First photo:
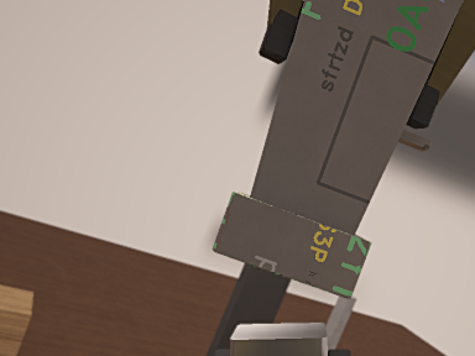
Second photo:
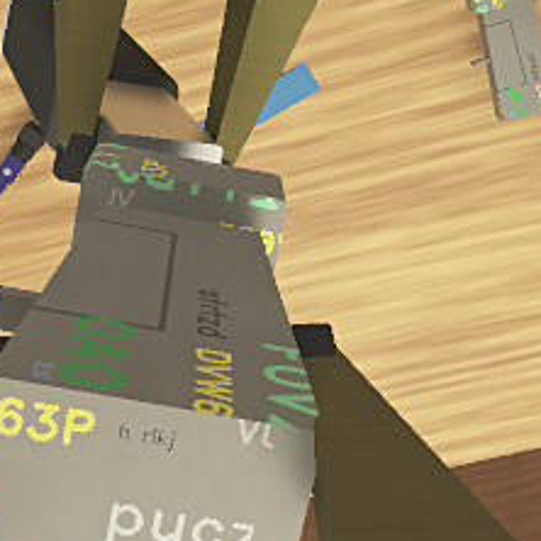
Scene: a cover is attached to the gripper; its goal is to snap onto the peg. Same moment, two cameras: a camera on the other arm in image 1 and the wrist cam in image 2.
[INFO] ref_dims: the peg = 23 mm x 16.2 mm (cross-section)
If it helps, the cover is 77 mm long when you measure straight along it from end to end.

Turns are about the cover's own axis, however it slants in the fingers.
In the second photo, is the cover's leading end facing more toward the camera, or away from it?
away
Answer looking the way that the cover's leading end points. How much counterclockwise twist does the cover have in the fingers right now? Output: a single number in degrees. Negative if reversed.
-13.6
